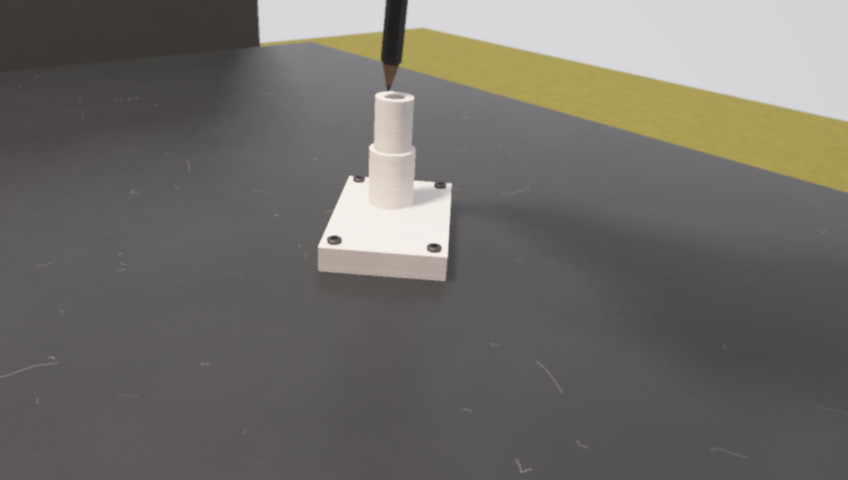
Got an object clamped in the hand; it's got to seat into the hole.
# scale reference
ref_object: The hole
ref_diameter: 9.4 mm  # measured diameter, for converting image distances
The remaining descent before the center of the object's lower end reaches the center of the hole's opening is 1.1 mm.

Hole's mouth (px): (394, 96)
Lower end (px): (388, 91)
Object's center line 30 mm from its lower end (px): (394, 23)
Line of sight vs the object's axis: 64.9°
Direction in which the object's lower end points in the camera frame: [-0.12, 0.79, 0.60]
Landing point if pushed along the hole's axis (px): (388, 93)
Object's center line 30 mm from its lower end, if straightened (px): (390, 19)
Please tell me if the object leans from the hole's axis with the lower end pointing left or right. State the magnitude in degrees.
Left, 3.3°
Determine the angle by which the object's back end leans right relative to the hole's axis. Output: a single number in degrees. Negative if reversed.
3.3
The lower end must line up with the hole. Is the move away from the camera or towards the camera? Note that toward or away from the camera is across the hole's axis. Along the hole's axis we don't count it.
Towards
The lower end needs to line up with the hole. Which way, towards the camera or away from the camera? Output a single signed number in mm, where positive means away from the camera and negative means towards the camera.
-4.2
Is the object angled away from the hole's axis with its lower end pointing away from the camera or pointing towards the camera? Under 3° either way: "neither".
Away
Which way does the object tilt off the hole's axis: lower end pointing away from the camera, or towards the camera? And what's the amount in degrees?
Away, 11.3°
